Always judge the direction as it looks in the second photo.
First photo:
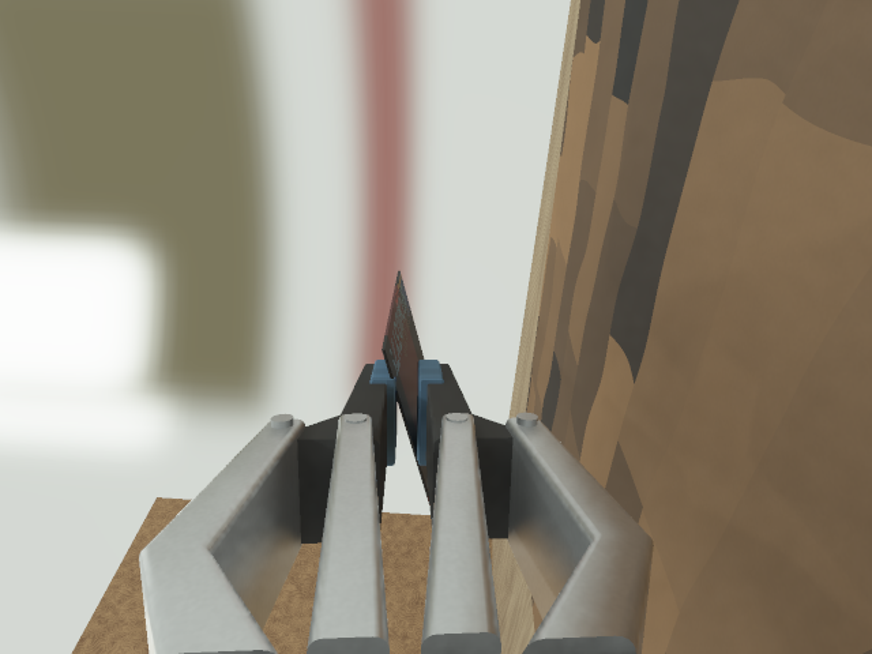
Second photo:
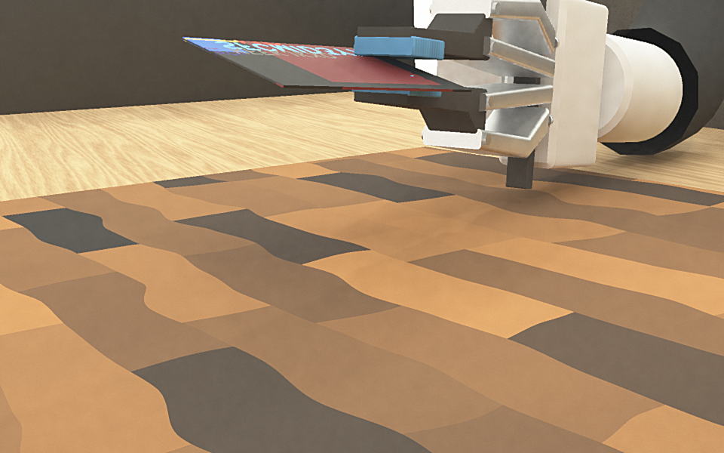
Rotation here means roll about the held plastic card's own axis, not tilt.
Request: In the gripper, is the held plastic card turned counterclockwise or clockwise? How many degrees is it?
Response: 15° clockwise

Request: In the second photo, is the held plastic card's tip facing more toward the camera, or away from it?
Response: toward

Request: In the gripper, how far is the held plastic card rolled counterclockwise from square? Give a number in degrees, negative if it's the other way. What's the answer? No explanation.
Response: -15
